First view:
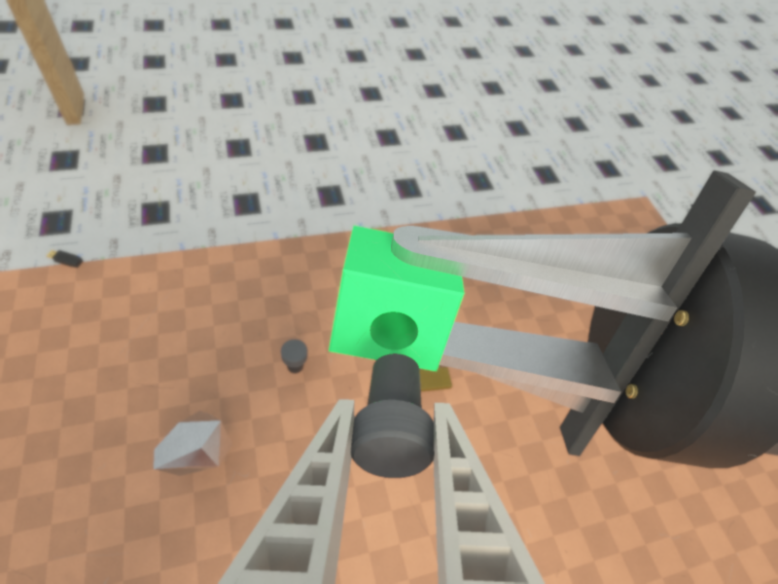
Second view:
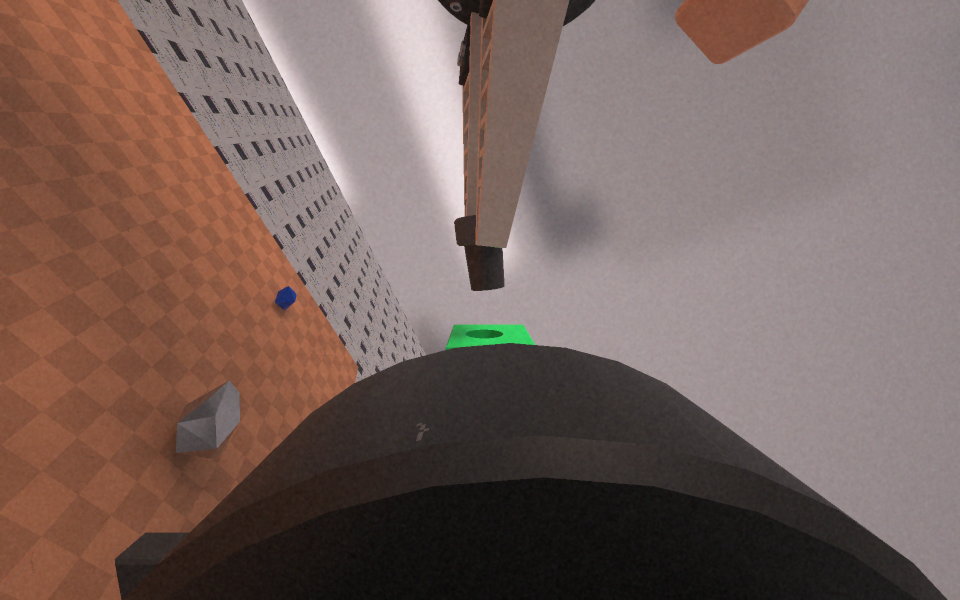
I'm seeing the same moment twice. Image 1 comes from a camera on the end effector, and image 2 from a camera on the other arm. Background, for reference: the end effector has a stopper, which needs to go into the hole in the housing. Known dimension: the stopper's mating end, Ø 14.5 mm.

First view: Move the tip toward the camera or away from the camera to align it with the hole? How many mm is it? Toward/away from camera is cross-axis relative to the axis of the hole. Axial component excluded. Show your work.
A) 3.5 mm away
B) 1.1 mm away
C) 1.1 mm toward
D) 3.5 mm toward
The first view: tip at (396, 369), hole at (394, 331)
The second view: tip at (487, 288), hole at (484, 333)
Let g be the gap along the axis, d the offset away from the first view's camera, and s the offset to the right in the first view
s ≈ 1.2 mm
In the first view it looks 10.7 mm out along the axis: 0.62 g + 0.78 d = 10.7
In the second view it looks 17.9 mm out along the axis: 0.97 g - 0.04 d - 0.23 s = 17.9
Solving: g = 18.7 mm, d = -1.1 mm
So: B
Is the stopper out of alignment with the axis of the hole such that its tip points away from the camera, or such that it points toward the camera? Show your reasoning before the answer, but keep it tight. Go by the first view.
If it were straight, the stopper would be seen about 43° from end-on
It's seen about 49° from end-on
Its back end leans 49 - 43 = 6° away from the camera, so its tip points toward the camera
So: Toward
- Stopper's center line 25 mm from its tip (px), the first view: (392, 448)
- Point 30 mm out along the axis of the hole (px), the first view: (390, 402)
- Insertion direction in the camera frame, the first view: [0.04, -0.56, 0.83]
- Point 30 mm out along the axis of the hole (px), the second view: (484, 259)
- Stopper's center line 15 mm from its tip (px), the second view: (483, 249)
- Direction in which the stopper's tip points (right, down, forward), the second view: [0.11, 0.98, 0.16]
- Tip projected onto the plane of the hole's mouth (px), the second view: (487, 334)
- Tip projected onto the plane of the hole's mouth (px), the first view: (397, 328)
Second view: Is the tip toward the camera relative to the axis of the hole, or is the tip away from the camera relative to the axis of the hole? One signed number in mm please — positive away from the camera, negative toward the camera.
-0.9
